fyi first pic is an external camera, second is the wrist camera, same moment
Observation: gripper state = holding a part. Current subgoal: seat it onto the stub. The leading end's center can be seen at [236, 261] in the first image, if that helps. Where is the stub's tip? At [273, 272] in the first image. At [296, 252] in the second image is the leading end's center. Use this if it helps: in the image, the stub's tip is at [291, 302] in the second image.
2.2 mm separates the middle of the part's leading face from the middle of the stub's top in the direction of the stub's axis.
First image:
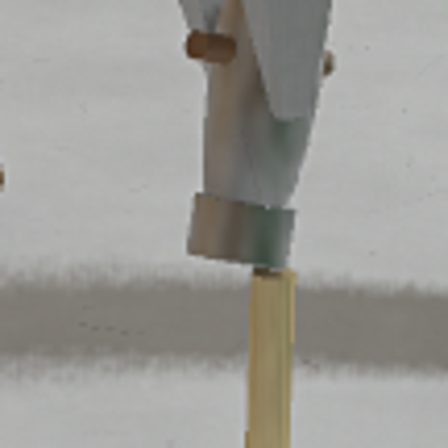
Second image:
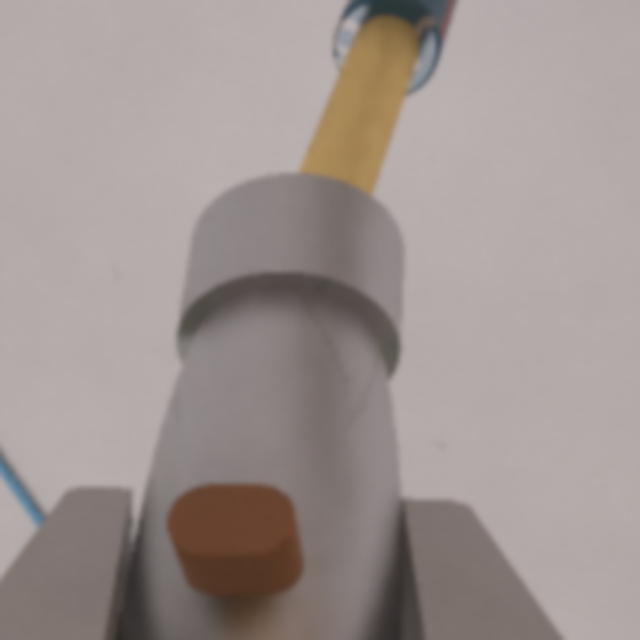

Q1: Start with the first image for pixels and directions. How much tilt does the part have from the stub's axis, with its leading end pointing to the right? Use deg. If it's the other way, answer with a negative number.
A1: -7
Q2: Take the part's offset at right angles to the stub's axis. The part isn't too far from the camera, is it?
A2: No, it isn't.
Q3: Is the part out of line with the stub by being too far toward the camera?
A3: Yes
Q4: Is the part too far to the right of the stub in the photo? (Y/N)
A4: N
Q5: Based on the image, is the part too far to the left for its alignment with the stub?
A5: Yes
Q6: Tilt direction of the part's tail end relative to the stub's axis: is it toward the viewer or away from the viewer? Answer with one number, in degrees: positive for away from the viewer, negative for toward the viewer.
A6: 13
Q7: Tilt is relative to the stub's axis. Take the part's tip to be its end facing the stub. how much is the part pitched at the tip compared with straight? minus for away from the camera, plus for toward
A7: +13°
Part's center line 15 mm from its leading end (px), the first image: [251, 166]
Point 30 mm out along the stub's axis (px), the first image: [279, 86]
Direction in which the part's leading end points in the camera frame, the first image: [-0.16, 0.98, 0.11]
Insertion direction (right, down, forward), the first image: [-0.04, 0.94, 0.34]
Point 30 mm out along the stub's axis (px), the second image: [191, 568]
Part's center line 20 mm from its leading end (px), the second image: [275, 468]
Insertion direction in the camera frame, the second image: [0.29, -0.73, 0.62]
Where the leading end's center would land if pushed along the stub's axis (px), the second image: [302, 237]
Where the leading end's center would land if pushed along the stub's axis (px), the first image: [235, 274]
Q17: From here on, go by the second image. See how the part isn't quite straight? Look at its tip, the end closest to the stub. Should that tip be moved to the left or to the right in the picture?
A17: Right
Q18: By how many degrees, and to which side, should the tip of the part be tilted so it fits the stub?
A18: 11° to the right
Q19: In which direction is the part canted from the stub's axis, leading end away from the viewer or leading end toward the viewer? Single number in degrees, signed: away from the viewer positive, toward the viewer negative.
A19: -9
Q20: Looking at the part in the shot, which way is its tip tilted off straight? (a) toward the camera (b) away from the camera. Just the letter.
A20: a
